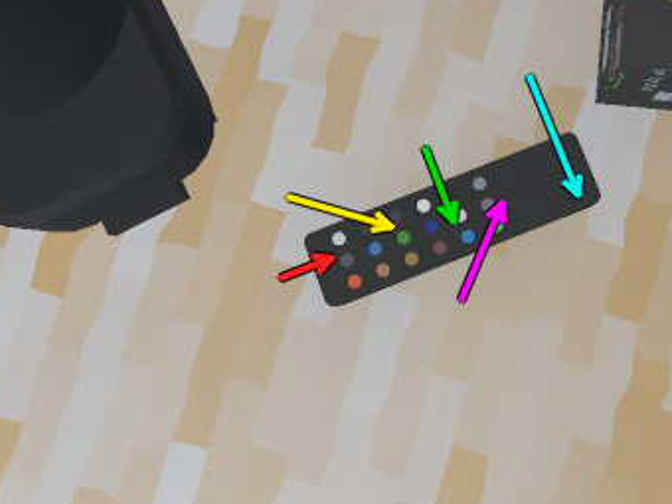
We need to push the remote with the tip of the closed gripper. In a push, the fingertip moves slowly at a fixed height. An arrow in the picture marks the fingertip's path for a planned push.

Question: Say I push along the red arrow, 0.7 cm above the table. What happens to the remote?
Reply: It slides along with almost no turn.
